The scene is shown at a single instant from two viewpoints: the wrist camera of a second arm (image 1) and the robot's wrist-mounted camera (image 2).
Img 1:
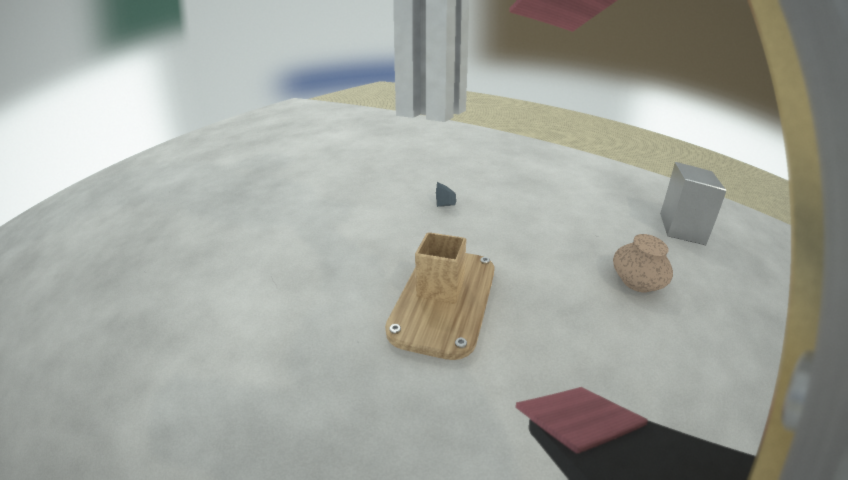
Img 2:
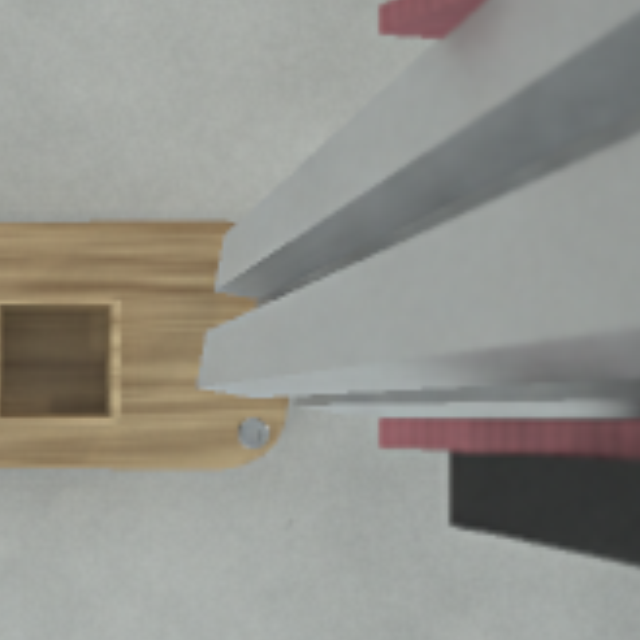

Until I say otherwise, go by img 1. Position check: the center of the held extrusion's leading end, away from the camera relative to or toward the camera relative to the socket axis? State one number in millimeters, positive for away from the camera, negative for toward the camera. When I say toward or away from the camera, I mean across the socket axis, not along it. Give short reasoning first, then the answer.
Bottom at x=431, y=112, socket at x=441, y=245
Gap along the axis ≈ 60.7 mm
Pushed straight in, it lands at x=432, y=278
Its miss has a component of 32.8 px toward the camera
Scale that way ≈ 1.54 px/mm
Offset = 32.8 / 1.54 = 21.3 mm
=> -21.3
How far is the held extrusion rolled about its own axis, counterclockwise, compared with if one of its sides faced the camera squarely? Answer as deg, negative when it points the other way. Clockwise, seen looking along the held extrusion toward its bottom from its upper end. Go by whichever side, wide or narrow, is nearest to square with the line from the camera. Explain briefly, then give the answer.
Across its bottom, its midline runs from x=409, y=110 to x=456, y=116
Square to the camera, that would run from x=405, y=112 to x=458, y=113
So it's rolled about 26° clockwise
=> -26
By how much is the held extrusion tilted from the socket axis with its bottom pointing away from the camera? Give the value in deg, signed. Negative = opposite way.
0
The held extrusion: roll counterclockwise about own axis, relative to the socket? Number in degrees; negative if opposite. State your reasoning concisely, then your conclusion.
Across its bottom, its midline runs from x=409, y=110 to x=456, y=116
Matched to the socket, that would run from x=407, y=111 to x=457, y=114
So it's rolled about 10° clockwise
=> -10
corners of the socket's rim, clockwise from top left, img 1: x=428, y=233, x=463, y=238, x=455, y=259, x=417, y=253
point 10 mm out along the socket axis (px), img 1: x=441, y=225
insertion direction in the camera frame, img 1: [0.02, 0.83, 0.55]
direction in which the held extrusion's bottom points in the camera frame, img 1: [0.00, 0.83, 0.56]
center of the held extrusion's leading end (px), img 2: x=287, y=325
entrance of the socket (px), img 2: x=55, y=360
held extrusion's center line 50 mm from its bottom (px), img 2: x=418, y=281
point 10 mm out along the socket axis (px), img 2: x=56, y=359
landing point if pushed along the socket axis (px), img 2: x=212, y=343
